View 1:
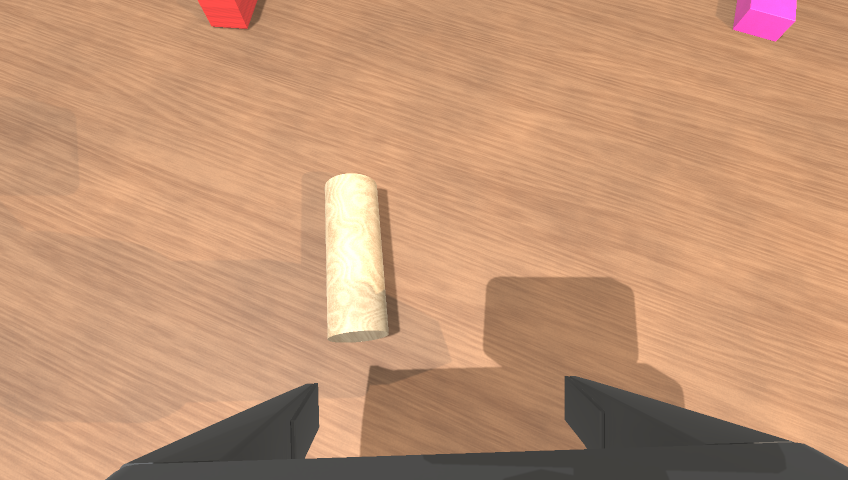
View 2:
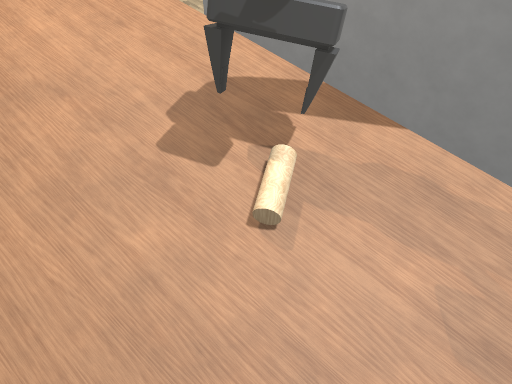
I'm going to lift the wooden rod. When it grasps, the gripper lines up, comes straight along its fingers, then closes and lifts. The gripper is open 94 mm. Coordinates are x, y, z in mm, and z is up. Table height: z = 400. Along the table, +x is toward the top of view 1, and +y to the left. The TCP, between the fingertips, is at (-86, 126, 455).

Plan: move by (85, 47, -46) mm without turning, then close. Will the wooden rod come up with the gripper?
Yes.

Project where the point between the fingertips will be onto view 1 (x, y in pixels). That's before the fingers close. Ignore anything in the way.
(352, 242)

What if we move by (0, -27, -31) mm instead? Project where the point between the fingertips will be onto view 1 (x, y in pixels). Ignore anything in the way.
(498, 402)

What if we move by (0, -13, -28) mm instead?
(467, 402)

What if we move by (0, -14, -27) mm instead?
(470, 402)

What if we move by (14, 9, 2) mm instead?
(418, 362)
